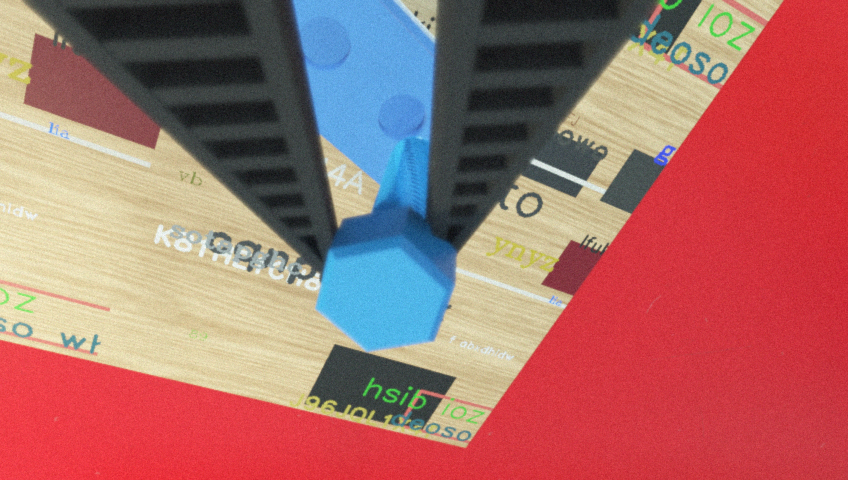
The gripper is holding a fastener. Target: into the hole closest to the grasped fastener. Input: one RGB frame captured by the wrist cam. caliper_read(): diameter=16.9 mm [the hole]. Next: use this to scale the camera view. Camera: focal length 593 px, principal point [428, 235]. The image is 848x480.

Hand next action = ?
Tilt the fastener's back end 9.6° right and 5.6° away from the camera, pivoting on its leading end. Shift the fastener 0.8 mm left and 4.3 mm towards the camera. Then push it straight in.
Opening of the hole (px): [402, 118]
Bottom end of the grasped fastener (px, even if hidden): [415, 159]
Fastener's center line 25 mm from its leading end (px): [408, 192]
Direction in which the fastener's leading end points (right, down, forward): [0.06, -0.47, 0.88]
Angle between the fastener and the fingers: 55.2°
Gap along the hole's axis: 26.2 mm
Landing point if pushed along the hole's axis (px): [407, 129]
